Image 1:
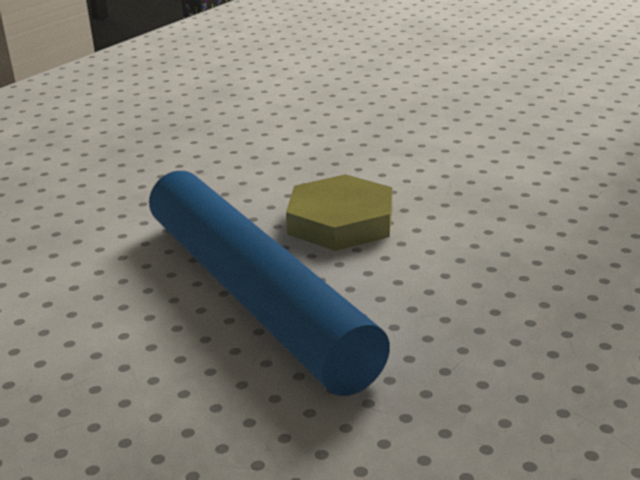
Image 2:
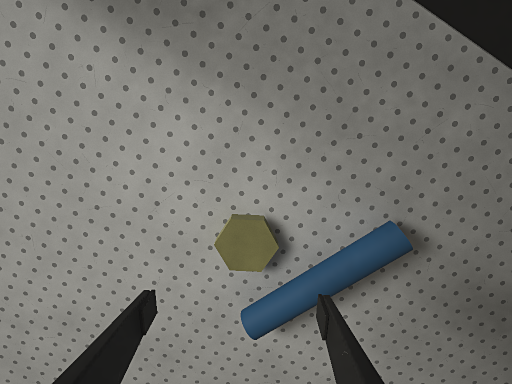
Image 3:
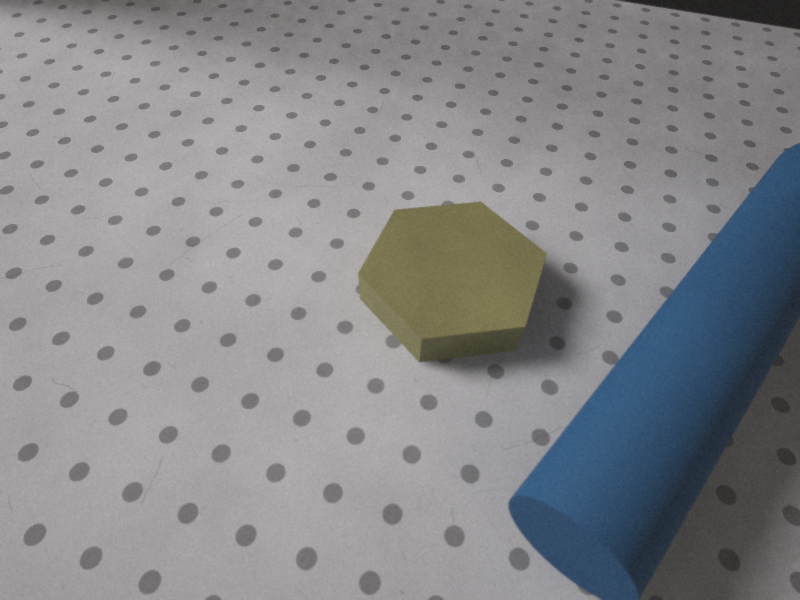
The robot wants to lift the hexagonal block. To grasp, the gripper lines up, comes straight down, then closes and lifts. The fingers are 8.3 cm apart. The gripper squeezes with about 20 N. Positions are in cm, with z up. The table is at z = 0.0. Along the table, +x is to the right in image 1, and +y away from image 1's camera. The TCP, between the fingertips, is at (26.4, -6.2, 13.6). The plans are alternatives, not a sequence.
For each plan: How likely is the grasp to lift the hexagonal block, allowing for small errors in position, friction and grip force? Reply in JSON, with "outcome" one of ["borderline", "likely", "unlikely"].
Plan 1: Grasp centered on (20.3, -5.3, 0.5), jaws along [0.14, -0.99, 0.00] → {"outcome": "unlikely"}
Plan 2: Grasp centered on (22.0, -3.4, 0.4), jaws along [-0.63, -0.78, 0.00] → {"outcome": "unlikely"}
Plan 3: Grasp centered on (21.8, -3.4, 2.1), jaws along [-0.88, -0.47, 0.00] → {"outcome": "unlikely"}
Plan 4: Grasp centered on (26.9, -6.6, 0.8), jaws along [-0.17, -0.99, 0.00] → {"outcome": "unlikely"}
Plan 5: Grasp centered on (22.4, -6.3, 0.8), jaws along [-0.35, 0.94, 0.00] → {"outcome": "likely"}
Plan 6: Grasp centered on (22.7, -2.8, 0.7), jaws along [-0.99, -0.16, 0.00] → {"outcome": "borderline"}
